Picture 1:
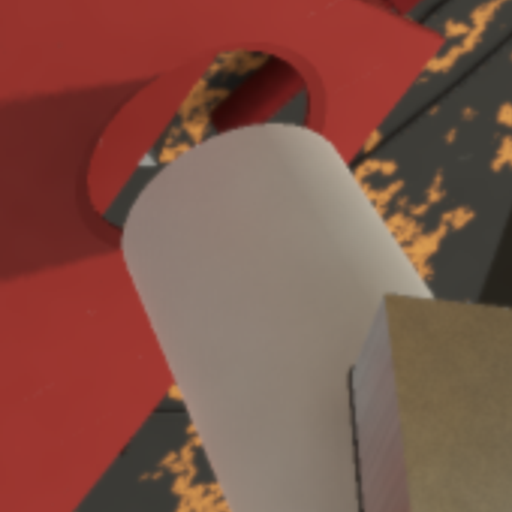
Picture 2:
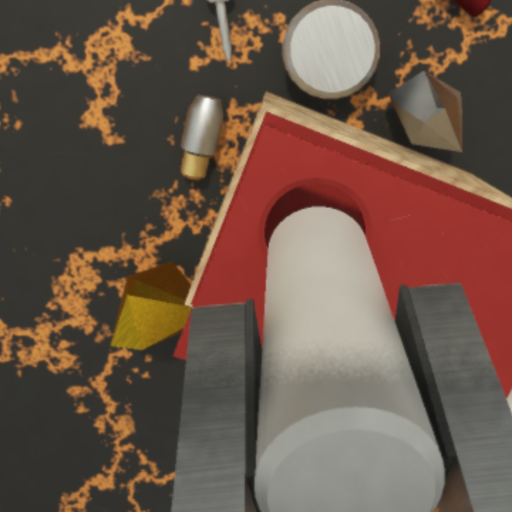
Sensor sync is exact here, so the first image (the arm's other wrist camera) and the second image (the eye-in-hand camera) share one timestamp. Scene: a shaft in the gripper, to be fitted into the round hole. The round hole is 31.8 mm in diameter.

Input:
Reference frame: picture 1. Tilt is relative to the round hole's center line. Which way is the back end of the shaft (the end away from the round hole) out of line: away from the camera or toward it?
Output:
Toward it

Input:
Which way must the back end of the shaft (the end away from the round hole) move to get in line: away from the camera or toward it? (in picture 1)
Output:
Away from the camera

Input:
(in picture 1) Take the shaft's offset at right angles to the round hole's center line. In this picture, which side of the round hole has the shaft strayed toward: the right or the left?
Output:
It has strayed toward the left.

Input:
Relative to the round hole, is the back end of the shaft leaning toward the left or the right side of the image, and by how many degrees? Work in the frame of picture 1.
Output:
Toward the left side, 4.2 degrees

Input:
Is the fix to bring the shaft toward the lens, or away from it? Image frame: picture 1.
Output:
Away from the lens, 1.0 mm.
